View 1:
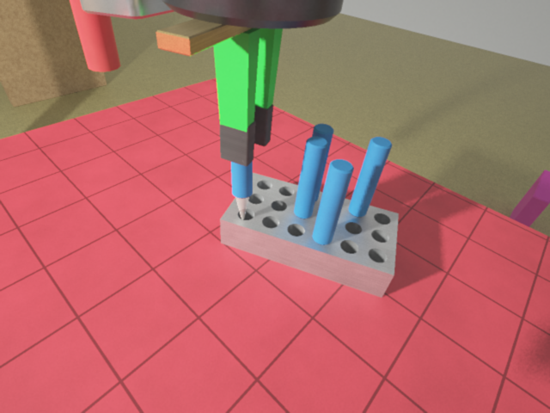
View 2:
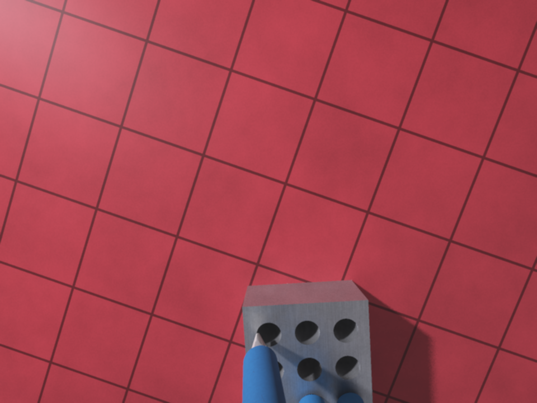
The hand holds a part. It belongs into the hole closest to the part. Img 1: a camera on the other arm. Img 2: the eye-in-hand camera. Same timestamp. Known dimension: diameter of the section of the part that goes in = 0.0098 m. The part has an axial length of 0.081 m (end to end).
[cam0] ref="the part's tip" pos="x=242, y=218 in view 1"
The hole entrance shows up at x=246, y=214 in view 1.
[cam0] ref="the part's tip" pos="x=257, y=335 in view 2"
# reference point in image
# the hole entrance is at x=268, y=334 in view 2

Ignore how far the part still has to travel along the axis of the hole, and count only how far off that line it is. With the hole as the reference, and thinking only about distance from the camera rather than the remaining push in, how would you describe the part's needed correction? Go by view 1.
Further from the camera
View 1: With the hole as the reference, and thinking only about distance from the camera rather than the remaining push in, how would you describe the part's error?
Closer to the camera than the target
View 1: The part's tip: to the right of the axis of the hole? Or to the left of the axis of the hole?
Left
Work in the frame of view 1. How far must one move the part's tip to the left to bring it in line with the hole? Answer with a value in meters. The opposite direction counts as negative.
-0.002
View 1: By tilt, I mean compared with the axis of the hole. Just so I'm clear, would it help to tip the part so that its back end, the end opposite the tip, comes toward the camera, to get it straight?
Yes
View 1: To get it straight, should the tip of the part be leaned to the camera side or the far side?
Lean it 8° to the far side.
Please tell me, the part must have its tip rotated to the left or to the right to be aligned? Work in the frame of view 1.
To the left.
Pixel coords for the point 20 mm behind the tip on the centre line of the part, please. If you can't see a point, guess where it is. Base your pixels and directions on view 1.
x=242, y=194
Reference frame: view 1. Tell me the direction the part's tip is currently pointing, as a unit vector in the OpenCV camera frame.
[-0.03, 0.84, 0.54]
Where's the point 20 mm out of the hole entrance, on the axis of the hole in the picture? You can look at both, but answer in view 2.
x=267, y=364
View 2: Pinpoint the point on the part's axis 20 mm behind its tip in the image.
x=260, y=360
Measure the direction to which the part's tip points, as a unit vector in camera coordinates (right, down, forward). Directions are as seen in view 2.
[-0.09, 0.04, 1.00]
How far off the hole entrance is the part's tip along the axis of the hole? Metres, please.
0.000 m
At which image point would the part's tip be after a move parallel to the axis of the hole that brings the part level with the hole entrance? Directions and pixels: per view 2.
x=257, y=334
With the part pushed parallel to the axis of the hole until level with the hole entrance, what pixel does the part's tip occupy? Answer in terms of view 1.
x=242, y=219
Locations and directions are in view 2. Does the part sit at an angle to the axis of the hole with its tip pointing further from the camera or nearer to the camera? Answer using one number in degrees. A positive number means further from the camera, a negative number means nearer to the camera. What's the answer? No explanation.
6
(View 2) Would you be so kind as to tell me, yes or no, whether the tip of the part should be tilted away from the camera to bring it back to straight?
No
